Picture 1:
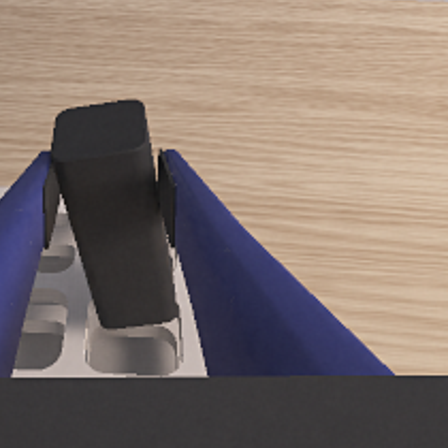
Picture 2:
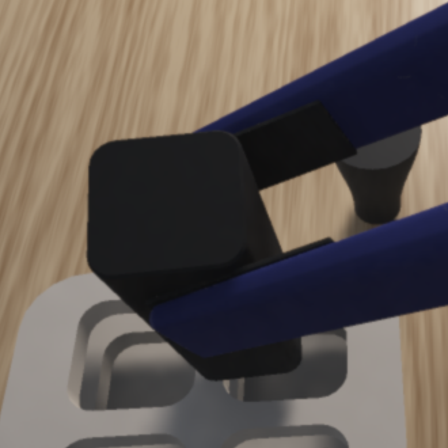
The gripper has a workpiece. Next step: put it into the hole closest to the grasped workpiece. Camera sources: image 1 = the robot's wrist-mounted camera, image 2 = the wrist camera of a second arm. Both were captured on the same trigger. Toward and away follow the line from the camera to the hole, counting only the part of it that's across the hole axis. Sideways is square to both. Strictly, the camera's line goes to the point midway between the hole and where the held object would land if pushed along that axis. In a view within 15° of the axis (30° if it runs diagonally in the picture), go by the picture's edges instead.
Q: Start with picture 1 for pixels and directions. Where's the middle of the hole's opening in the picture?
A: (133, 330)
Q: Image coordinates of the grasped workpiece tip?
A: (137, 295)
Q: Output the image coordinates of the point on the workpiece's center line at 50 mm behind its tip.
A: (111, 181)
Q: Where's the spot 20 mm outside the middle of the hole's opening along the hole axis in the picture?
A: (134, 290)
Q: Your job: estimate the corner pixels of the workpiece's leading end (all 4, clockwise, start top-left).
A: (101, 271), (170, 262), (177, 321), (100, 330)
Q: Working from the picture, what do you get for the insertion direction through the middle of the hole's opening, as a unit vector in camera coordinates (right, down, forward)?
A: [0.00, 0.82, 0.57]
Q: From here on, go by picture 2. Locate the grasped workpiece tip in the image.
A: (249, 328)
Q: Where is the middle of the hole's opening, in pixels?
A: (286, 343)
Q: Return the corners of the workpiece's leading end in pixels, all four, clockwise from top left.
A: (198, 288), (294, 277), (301, 369), (201, 381)
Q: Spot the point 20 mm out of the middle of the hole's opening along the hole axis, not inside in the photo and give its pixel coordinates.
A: (274, 305)
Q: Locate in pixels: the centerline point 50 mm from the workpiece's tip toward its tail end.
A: (196, 247)
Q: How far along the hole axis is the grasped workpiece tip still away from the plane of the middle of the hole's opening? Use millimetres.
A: 8 mm
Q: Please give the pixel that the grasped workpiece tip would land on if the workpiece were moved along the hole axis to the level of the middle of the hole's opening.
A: (254, 342)
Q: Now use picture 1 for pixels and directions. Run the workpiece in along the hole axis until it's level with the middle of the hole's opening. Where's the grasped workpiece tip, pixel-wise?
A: (136, 309)
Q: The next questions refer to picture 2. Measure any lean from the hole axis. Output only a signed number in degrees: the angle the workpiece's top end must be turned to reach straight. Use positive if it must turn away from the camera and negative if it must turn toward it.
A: 9.3
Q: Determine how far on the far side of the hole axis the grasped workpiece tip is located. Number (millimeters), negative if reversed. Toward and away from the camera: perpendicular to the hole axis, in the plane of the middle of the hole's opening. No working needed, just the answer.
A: 3
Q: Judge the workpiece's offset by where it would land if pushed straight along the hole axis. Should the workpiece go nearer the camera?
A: Yes
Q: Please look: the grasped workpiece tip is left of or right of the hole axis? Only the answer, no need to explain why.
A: left
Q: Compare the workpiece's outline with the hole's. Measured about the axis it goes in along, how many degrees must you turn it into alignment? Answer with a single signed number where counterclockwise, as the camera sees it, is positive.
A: -3.3 degrees
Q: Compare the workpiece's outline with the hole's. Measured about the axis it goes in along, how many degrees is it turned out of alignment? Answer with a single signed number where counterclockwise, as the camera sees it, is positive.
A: +3.3 degrees
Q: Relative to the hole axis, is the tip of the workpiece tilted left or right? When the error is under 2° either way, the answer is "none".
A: right
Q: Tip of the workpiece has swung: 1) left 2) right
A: 2
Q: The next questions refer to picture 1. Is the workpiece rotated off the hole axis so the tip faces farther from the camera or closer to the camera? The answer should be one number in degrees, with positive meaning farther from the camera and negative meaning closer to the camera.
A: -0.6
